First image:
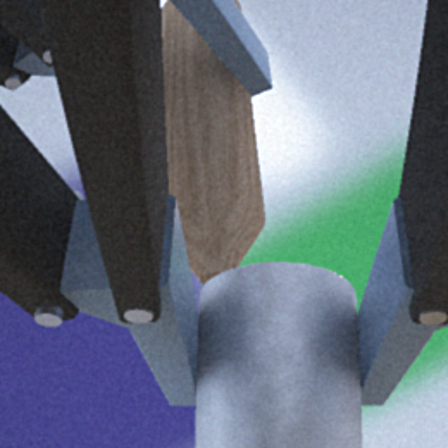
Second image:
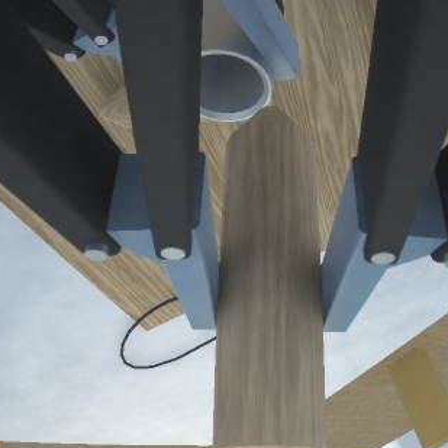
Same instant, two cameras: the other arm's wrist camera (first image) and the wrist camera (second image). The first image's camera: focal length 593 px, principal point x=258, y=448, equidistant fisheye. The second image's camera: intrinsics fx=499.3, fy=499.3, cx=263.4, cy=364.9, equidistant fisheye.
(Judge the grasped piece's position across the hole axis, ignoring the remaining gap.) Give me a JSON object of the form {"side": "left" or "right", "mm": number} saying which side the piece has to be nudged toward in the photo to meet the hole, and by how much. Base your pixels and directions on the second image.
{"side": "left", "mm": 18.5}
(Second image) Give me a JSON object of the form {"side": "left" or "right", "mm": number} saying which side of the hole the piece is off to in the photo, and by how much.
{"side": "right", "mm": 18.5}
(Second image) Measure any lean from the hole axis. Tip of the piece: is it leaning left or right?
Left.
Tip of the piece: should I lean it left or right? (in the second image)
Right.
